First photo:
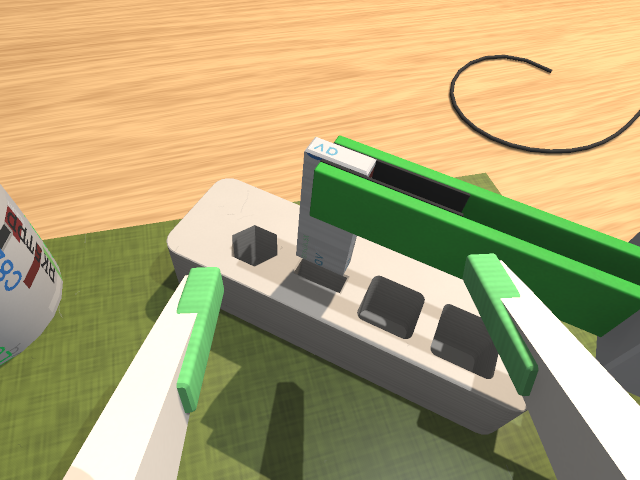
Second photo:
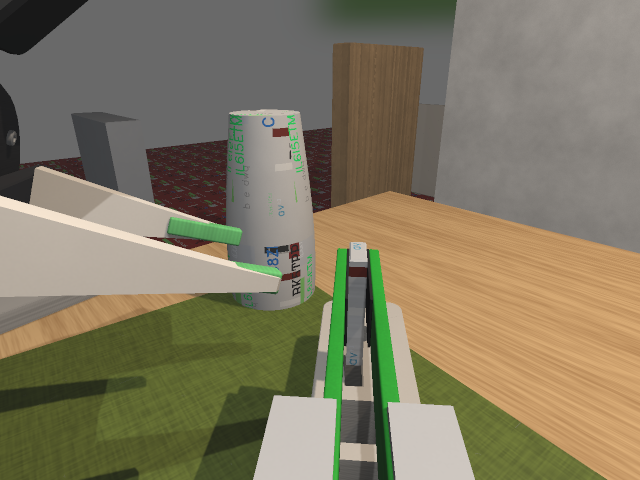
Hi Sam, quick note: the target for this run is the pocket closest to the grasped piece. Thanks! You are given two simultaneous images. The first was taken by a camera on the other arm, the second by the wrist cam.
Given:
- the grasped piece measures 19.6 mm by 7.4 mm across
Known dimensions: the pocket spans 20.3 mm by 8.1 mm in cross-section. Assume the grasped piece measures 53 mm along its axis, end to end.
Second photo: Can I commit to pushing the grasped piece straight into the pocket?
Yes. It's lined up and straight, so slide it straight in.
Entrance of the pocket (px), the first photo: (320, 274)
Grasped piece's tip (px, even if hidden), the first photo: (323, 259)
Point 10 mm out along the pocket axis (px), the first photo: (323, 260)
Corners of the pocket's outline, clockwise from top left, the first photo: (302, 257), (347, 277), (339, 292), (293, 271)
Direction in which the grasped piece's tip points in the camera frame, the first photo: [-0.09, 0.61, 0.79]
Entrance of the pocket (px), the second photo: (353, 370)
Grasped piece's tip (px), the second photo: (354, 352)
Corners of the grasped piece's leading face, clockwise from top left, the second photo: (348, 340), (360, 341), (360, 365), (347, 365)
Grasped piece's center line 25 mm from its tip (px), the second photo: (355, 307)
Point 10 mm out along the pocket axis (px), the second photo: (354, 353)
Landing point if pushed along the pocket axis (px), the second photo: (353, 369)
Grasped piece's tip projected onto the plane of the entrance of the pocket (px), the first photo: (320, 274)
